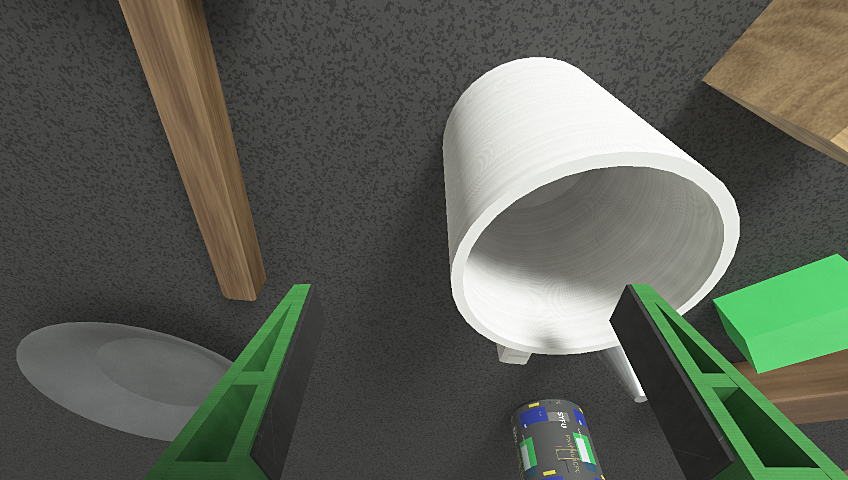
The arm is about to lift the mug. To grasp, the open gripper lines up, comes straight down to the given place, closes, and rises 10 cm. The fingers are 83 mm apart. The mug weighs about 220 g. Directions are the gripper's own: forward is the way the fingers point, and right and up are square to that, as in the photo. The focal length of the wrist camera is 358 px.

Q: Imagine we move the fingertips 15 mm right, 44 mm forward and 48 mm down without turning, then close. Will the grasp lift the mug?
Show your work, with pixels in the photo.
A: Open fingertips: (395, 299) and (576, 299)
Their height above the table: 54 mm
Way in: clear.
The fingers overlap it by 25 mm from their tips.
Width at the pads: 17 mm
Once gripped, the pads press on it head-on.
Weight: about 220 g
Center of mass: (536, 198), 48 mm horizontally from the middle of where it's gripped
The pads can hold that.
Answer: Yes.

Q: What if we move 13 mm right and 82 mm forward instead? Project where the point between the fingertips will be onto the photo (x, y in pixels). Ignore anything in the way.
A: (481, 166)

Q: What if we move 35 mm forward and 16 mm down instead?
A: (457, 261)

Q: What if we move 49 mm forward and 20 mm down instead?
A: (455, 245)

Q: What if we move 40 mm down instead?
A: (460, 379)

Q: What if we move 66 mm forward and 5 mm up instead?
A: (455, 174)

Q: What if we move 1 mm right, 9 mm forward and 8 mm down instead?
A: (465, 298)

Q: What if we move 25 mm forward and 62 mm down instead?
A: (454, 354)

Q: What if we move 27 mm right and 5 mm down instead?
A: (561, 313)
